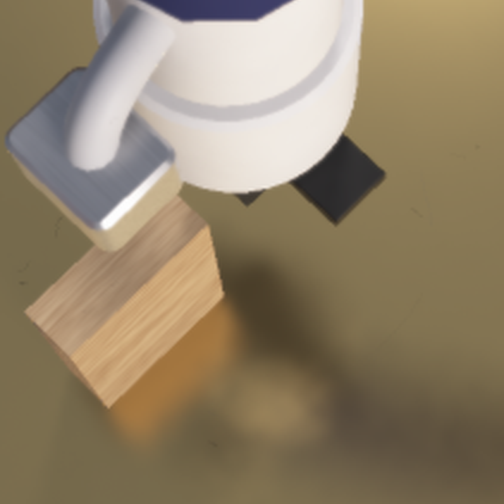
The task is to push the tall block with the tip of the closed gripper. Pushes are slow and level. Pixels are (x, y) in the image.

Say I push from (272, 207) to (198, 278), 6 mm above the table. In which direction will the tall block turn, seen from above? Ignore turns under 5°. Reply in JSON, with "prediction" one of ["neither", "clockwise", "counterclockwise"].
{"prediction": "neither"}
